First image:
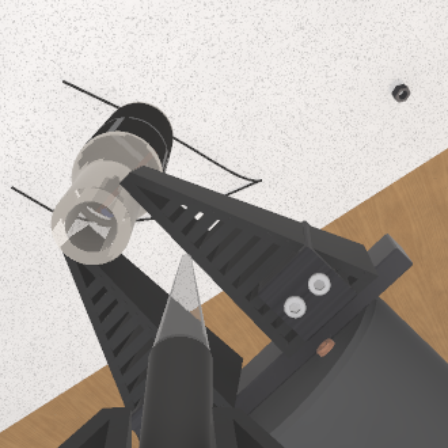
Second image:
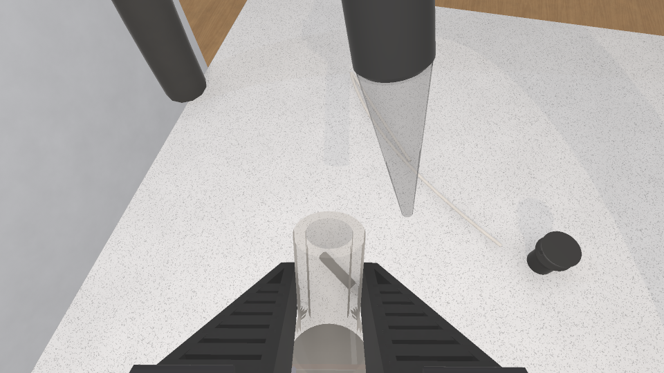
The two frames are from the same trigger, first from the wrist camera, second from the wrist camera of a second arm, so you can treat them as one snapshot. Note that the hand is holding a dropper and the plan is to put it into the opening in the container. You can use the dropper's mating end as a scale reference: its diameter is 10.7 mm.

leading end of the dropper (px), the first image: [186, 257]
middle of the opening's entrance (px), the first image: [91, 227]
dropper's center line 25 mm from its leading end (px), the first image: [182, 334]
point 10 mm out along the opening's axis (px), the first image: [84, 239]
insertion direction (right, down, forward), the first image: [0.02, -0.31, 0.95]
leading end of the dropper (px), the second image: [407, 213]
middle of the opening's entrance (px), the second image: [329, 232]
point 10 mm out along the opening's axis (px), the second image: [329, 201]
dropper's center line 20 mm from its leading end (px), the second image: [399, 129]
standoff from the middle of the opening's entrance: 19.6 mm
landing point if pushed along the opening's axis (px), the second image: [397, 283]
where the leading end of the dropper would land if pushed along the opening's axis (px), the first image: [188, 230]
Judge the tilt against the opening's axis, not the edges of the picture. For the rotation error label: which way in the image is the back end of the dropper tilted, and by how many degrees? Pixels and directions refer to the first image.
Right, 4.2°
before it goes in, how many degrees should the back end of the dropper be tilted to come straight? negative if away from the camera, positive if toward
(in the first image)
+15.2°
